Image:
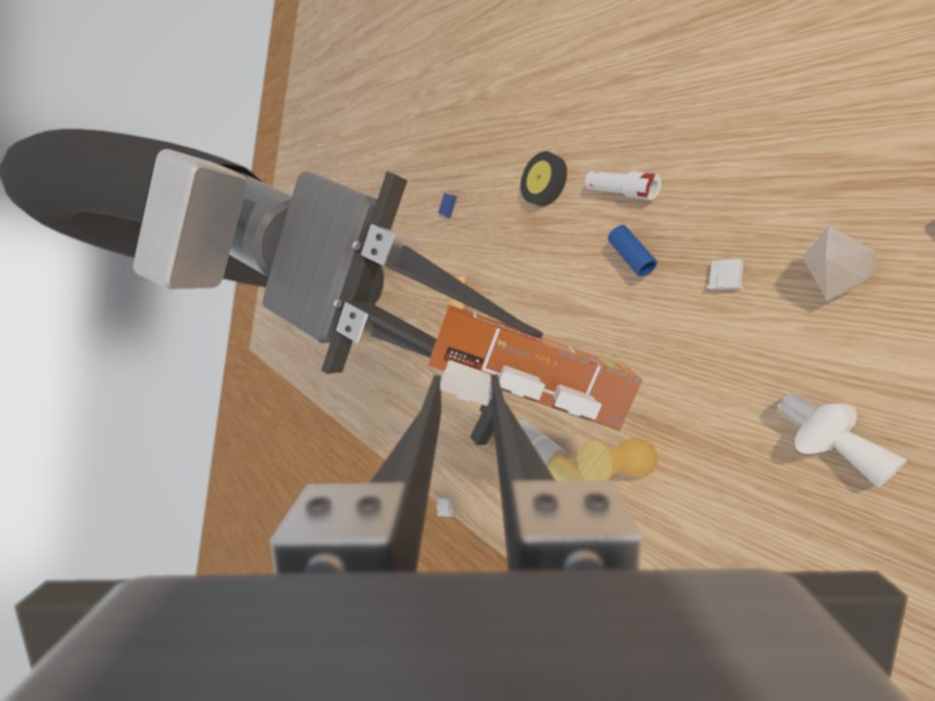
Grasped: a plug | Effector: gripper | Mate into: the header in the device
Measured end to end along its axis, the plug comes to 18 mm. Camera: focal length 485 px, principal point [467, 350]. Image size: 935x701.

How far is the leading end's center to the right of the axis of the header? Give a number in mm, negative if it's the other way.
1.6
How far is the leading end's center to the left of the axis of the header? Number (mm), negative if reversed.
-1.6
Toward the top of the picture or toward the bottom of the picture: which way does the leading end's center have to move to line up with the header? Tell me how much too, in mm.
down, 0.4 mm
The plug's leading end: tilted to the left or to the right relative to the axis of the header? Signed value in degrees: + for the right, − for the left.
0
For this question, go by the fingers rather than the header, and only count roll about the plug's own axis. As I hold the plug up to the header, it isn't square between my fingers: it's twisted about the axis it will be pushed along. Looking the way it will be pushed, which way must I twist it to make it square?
Counterclockwise
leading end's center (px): [467, 374]
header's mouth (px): [464, 359]
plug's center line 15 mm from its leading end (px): [466, 386]
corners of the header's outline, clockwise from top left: [448, 345], [485, 358], [479, 372], [443, 360]
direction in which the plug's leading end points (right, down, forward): [0.01, -0.22, 0.97]
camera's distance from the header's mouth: 21.4 cm
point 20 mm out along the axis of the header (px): [463, 371]
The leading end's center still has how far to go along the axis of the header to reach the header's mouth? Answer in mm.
Hard to tell when looking along the axis: about 16 to 38 mm. A side view would help.
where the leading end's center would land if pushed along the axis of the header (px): [467, 358]
